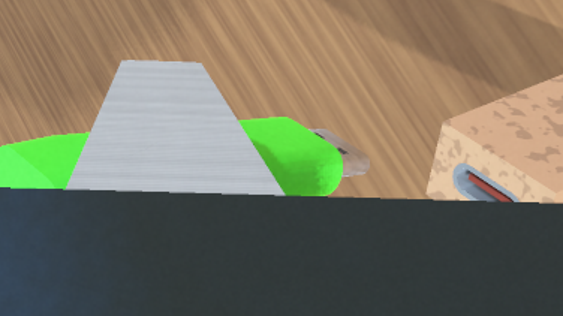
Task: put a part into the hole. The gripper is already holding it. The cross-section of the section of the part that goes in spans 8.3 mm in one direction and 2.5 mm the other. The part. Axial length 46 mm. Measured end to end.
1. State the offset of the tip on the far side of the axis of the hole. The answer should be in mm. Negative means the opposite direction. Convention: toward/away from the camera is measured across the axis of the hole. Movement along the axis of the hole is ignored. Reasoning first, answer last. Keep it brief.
Tip at (343, 150), hole at (486, 193)
Gap along the axis ≈ 7.4 mm
Pushed straight in, it lands at (390, 132)
Its miss has a component of 64.1 px farther from the camera
Scale that way ≈ 6.14 px/mm
Offset = 64.1 / 6.14 = 10.4 mm
Answer: 10.4

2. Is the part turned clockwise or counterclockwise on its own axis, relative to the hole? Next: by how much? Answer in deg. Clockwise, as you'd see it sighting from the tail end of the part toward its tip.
clockwise, 1°

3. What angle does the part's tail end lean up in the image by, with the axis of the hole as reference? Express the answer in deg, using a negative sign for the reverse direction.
8

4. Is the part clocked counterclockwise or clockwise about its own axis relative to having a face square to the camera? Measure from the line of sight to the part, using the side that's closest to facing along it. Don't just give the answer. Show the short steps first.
Across its tip, its midline runs from (339, 160) to (347, 141)
Square to the camera, that would run from (344, 161) to (342, 140)
So it's rolled about 34° clockwise
Answer: clockwise

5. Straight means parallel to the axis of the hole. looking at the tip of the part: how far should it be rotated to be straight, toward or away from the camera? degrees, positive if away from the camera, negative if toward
-17°

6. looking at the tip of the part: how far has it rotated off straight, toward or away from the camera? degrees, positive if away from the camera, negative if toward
+17°

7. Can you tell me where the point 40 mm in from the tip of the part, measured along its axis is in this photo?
(75, 183)

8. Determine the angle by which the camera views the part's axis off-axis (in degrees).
36°

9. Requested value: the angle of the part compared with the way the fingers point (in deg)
53°

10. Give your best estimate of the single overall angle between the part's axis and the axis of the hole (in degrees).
18°
